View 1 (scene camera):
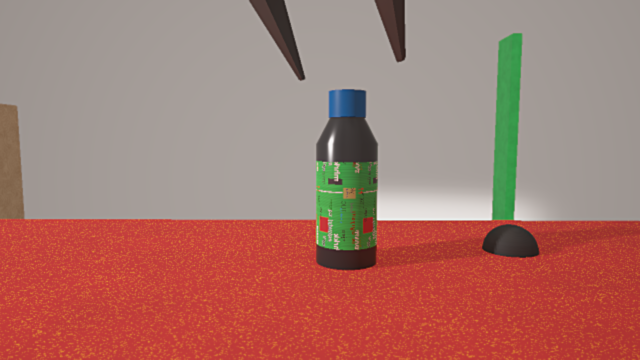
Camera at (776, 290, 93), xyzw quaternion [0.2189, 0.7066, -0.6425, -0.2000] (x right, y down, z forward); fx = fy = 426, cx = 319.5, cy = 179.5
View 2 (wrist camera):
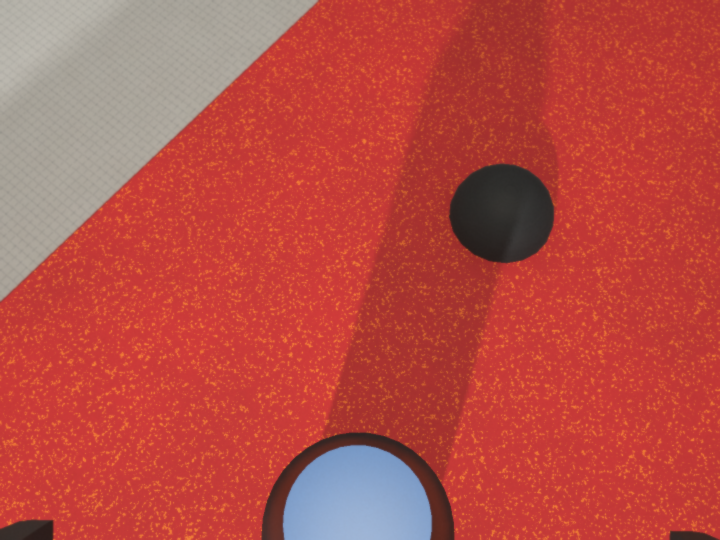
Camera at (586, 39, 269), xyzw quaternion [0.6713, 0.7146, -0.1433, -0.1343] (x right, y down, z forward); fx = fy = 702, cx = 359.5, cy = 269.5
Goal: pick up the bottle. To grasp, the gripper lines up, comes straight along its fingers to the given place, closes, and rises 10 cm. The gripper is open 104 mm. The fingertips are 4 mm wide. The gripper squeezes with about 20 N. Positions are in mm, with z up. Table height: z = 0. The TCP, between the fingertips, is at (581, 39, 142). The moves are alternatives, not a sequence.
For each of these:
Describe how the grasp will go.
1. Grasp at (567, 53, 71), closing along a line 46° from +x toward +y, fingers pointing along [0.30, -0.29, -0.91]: A finger catches its edge, and pushes it aside.
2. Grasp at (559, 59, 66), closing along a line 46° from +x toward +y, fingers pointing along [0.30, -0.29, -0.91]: The fingers miss it, and close on air.
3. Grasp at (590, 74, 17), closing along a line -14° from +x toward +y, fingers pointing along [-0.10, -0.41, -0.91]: The fingers miss it, and close on air.
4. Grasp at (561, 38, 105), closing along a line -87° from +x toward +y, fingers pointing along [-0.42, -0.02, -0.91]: It's held firmly, and lifts cleanly.
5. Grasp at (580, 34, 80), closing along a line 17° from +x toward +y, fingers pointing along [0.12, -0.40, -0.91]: It's held firmly, and lifts cleanly.
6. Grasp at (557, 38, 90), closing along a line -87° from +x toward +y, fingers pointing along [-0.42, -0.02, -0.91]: It's held firmly, and lifts cleanly.
